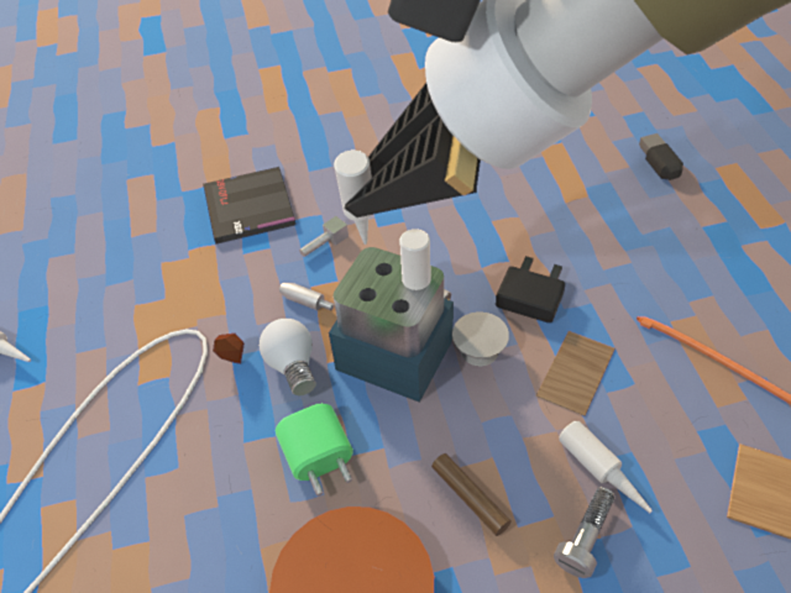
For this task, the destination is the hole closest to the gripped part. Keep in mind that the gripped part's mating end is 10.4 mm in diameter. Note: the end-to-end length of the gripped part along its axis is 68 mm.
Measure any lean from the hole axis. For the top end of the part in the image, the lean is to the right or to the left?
left
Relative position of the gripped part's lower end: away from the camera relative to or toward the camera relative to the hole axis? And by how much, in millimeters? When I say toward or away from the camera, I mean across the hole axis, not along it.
Away, 1.6 mm
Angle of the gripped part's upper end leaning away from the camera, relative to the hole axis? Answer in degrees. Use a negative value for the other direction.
-6
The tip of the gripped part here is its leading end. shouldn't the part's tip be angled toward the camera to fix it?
yes
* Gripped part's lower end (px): (365, 242)
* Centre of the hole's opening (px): (367, 294)
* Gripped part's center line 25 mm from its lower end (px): (360, 215)
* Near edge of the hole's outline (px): (368, 301)
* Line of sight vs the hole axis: 39 degrees
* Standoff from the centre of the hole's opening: 44.7 mm
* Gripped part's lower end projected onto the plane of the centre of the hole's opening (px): (371, 292)
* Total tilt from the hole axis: 6 degrees
